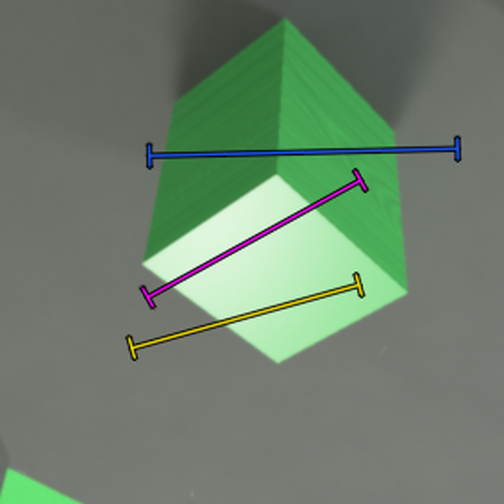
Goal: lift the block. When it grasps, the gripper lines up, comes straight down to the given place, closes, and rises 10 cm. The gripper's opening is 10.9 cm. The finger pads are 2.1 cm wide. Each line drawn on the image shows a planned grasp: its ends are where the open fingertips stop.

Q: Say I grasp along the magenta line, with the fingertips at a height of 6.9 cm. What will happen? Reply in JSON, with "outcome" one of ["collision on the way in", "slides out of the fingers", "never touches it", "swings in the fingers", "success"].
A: {"outcome": "success"}
